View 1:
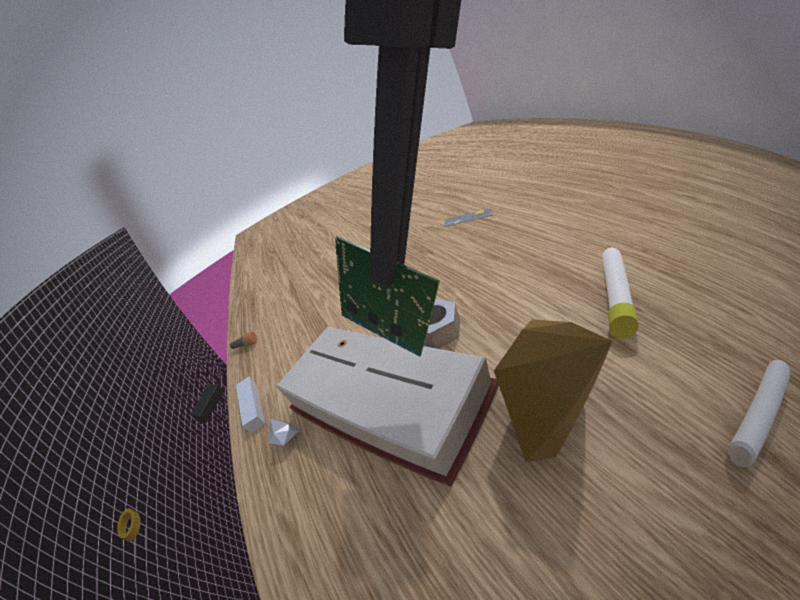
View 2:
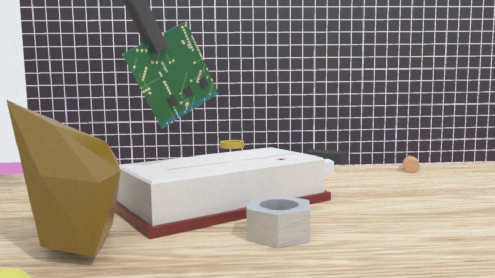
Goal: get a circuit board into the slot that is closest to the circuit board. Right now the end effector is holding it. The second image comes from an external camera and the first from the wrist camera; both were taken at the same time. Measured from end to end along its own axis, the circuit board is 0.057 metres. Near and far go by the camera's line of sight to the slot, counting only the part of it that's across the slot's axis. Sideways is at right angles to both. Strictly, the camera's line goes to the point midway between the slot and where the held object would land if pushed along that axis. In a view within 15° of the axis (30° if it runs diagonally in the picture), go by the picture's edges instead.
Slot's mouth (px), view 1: (397, 377)
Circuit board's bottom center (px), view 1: (379, 334)
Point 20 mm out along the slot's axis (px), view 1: (386, 357)
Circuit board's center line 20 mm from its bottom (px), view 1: (381, 312)
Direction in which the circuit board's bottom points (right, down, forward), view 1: [-0.08, 0.66, 0.75]
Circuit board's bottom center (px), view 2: (191, 110)
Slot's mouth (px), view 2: (199, 165)
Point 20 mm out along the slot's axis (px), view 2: (198, 139)
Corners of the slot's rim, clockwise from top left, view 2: (164, 169), (228, 161), (231, 161), (166, 170)
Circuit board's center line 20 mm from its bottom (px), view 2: (179, 86)
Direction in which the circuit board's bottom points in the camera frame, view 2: [0.37, 0.84, 0.38]
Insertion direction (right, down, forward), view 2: [0.01, 0.99, 0.13]
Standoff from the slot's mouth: 41.4 mm
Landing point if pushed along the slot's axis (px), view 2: (192, 166)
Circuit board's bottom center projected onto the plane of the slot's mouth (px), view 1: (403, 379)
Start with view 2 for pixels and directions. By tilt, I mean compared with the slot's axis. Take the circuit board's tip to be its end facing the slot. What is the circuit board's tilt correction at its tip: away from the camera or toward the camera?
The tip needs 14° toward the camera.
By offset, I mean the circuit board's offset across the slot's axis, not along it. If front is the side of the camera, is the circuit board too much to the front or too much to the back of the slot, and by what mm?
Too much to the front, 2.5 mm.
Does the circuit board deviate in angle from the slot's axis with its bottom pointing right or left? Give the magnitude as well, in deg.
23 degrees right
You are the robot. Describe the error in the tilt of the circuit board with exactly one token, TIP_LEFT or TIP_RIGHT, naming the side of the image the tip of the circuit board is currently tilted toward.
TIP_RIGHT
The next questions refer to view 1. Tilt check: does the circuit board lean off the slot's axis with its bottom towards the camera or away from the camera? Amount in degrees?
21 degrees away
